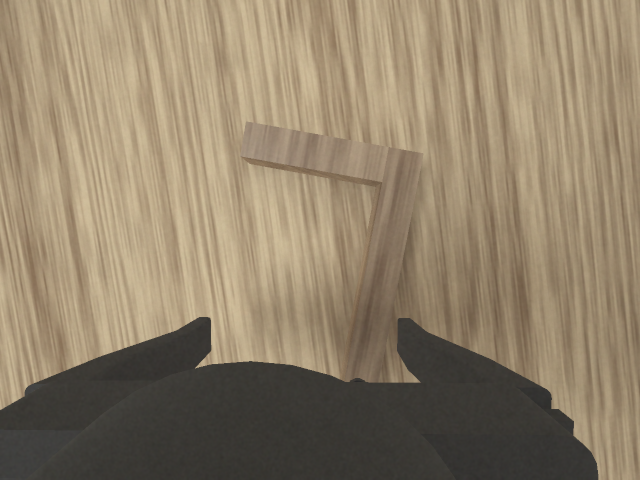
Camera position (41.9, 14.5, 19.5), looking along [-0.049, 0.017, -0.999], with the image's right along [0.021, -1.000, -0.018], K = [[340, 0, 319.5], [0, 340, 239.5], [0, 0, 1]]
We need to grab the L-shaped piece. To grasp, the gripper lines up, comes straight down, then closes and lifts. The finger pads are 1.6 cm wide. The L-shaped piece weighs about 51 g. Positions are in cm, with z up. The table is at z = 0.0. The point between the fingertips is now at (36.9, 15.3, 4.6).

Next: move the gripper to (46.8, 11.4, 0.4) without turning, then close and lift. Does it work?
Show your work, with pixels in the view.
Open fingertips: (307, 136) and (458, 135)
Their height above the table: 0.4 cm
Way in: a finger hits the L-shaped piece at (294, 142).
Answer: No.
